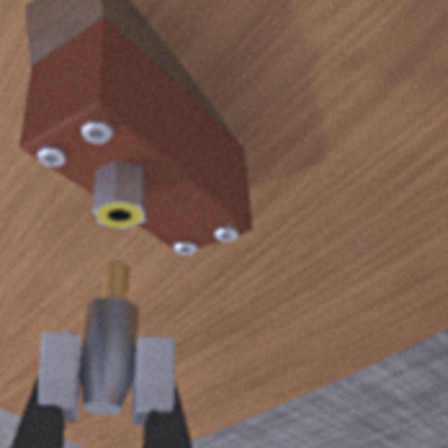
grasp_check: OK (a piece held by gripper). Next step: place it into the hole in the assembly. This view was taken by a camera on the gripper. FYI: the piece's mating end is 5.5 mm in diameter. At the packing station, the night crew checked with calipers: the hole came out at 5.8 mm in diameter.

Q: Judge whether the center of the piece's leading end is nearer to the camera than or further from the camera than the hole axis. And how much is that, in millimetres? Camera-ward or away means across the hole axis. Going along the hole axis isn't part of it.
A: Further, 0.6 mm
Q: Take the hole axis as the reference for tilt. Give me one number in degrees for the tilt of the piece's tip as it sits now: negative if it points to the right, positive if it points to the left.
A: -3°
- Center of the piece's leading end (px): (117, 265)
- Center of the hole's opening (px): (119, 215)
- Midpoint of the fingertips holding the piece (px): (108, 345)
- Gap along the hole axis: 12.6 mm
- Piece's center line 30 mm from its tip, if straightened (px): (111, 400)
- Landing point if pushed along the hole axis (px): (119, 216)
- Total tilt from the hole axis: 6 deg
